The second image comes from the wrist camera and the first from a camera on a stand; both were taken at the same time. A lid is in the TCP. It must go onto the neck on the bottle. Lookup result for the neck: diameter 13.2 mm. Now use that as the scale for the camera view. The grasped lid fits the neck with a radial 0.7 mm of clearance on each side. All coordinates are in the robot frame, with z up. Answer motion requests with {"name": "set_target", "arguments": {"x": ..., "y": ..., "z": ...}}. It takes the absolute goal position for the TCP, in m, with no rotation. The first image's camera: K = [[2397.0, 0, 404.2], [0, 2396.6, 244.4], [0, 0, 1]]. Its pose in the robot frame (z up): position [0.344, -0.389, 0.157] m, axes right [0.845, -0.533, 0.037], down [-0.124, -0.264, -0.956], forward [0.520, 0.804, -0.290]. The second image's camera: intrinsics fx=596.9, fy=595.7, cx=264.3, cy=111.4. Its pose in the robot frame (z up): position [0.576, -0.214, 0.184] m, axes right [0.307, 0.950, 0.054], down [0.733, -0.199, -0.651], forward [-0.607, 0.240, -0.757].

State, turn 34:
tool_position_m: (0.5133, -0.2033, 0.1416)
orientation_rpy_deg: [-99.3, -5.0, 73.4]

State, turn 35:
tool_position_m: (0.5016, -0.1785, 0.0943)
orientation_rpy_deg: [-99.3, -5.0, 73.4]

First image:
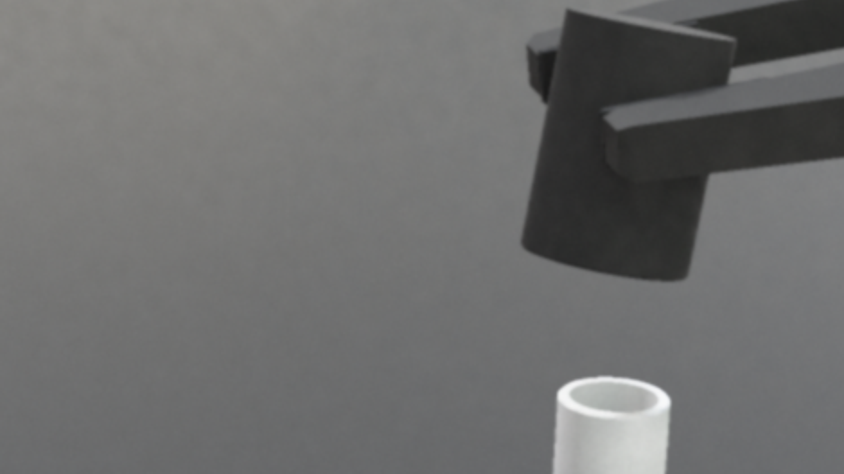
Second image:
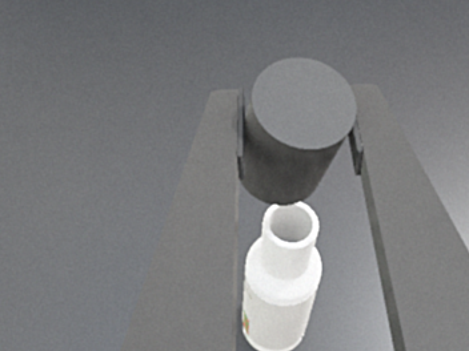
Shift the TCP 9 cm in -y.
{"name": "set_target", "arguments": {"x": 0.5016, "y": -0.2685, "z": 0.0943}}
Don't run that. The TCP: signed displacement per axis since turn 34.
(-0.0117, 0.0248, -0.0473)
